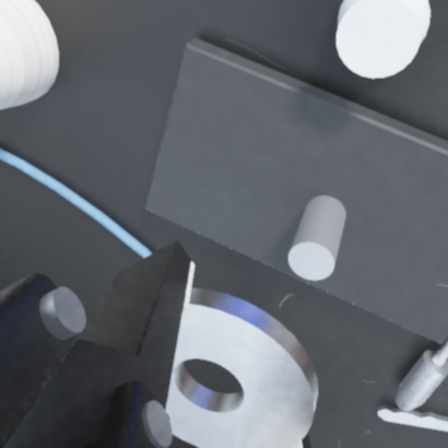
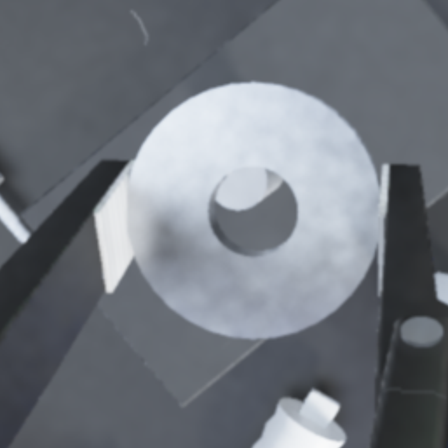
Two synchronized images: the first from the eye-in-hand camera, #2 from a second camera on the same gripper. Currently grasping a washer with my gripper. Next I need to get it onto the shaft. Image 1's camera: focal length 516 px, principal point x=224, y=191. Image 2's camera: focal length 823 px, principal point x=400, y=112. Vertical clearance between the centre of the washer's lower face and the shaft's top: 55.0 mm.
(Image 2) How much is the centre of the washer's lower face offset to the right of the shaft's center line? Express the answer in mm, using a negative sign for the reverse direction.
+15.3
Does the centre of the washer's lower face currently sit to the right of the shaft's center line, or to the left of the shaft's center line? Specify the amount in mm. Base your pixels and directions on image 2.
Right, 15.3 mm
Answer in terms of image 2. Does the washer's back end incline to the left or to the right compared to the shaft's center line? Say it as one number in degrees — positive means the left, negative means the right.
0
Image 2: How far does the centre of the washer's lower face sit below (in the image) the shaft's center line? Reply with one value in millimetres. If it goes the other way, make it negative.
-2.2
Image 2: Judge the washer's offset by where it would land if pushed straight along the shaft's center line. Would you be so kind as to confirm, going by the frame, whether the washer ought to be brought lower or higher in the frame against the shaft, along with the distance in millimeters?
Lower, 2.2 mm
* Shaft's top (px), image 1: x=311, y=261
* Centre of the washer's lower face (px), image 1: x=216, y=367
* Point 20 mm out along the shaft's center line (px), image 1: x=297, y=306
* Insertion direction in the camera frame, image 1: [0.31, -0.48, 0.82]
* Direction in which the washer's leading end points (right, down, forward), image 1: [0.31, -0.48, 0.82]
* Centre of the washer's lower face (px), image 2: x=258, y=207
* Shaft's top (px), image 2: x=237, y=180
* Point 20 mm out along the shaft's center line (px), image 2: x=217, y=192
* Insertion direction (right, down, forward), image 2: [0.02, -0.03, 1.00]
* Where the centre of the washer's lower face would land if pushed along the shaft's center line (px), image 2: x=304, y=171
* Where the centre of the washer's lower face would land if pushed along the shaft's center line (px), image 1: x=278, y=222
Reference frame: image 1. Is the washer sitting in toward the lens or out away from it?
in
